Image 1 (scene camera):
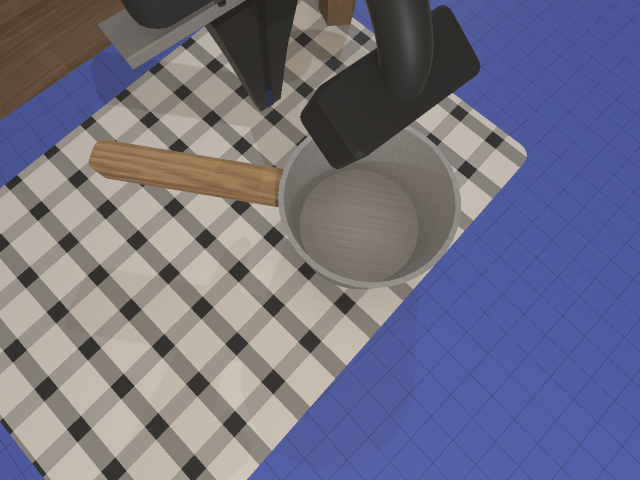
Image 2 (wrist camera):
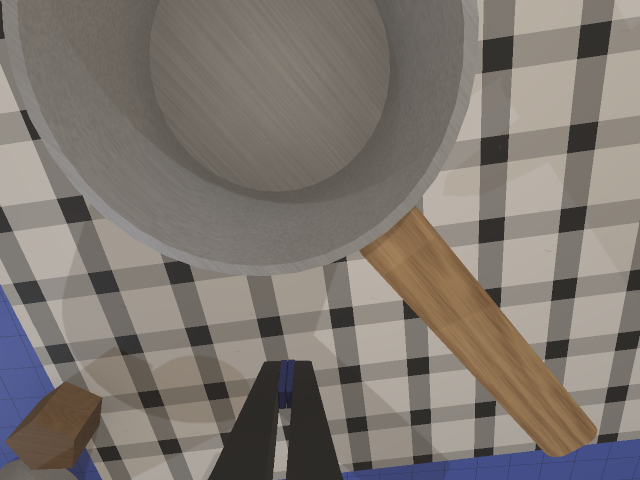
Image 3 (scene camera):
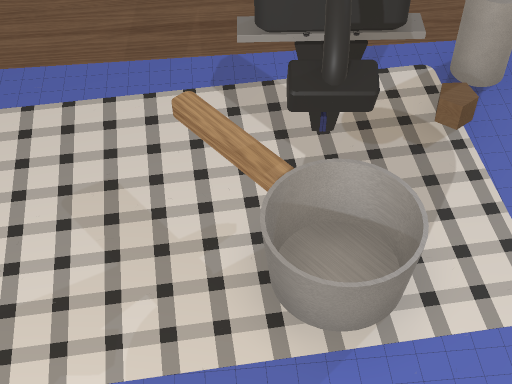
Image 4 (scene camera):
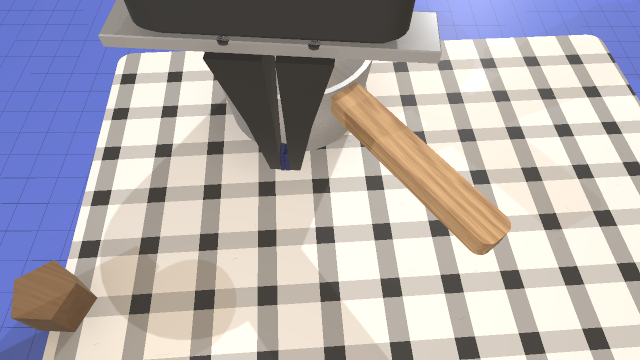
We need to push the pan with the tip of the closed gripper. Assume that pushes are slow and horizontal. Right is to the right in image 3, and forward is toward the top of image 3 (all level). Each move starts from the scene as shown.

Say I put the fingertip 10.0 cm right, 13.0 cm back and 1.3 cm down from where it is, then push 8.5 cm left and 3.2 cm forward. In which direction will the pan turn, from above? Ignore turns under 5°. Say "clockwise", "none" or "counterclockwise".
none

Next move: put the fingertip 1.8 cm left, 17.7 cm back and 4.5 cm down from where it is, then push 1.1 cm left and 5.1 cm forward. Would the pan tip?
No

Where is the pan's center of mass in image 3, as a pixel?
[330, 243]
